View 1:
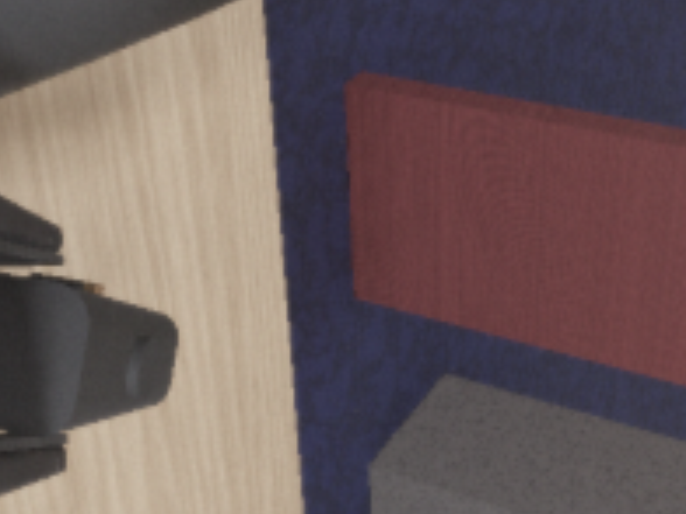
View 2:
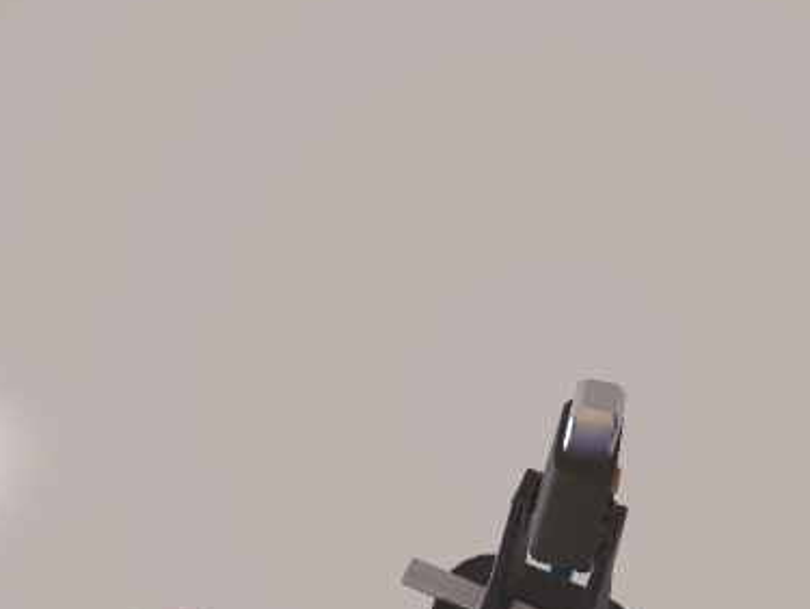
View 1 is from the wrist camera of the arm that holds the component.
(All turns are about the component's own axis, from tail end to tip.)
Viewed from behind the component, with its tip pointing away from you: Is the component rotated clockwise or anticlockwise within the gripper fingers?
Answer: Clockwise
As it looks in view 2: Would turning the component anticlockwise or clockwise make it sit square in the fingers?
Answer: Clockwise
